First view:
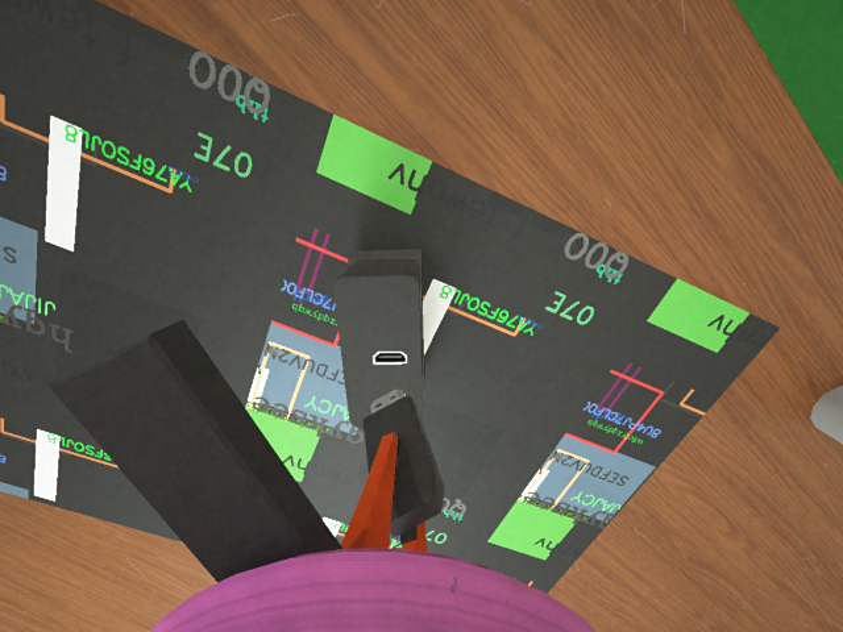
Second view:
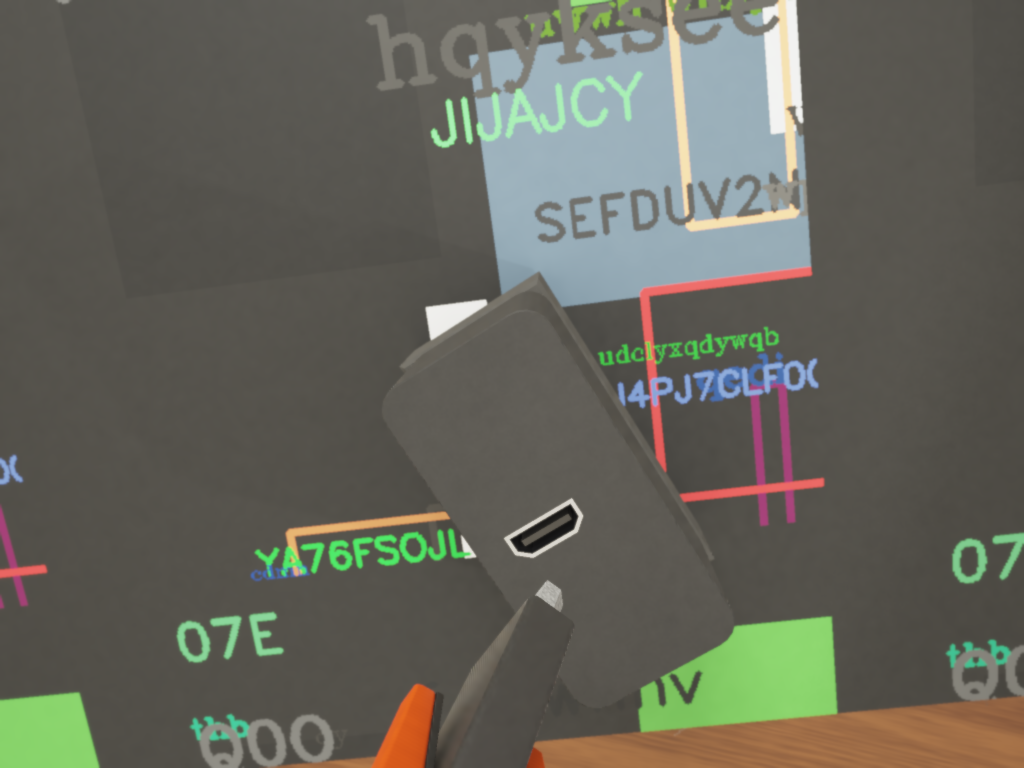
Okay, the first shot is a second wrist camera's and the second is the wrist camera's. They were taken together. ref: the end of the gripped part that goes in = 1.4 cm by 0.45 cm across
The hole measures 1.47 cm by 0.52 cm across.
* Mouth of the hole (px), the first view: [390, 357]
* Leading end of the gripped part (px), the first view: [387, 398]
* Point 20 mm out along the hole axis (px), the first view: [385, 379]
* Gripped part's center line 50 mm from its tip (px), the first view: [413, 515]
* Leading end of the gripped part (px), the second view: [535, 616]
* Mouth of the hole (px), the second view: [546, 531]
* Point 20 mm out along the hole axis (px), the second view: [546, 574]
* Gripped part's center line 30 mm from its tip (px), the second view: [481, 741]
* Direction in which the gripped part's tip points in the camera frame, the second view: [0.25, -0.28, 0.92]
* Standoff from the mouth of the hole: 33.9 mm
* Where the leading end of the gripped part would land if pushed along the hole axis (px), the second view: [538, 536]
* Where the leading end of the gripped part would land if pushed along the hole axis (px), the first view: [394, 357]
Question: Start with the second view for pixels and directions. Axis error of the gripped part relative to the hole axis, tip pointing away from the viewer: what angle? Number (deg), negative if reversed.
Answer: -5
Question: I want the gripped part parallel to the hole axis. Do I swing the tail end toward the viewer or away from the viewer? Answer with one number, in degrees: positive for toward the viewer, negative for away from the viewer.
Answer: 5
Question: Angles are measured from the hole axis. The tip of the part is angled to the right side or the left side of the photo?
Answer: It is angled to the right side.
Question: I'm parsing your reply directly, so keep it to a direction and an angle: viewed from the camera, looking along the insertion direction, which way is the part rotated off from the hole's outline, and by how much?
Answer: counterclockwise 24°
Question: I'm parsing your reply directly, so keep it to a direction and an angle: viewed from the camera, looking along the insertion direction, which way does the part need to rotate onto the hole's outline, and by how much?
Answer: clockwise 24°
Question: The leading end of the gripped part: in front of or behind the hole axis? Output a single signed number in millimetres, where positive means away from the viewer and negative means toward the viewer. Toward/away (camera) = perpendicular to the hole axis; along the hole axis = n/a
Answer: 1.0
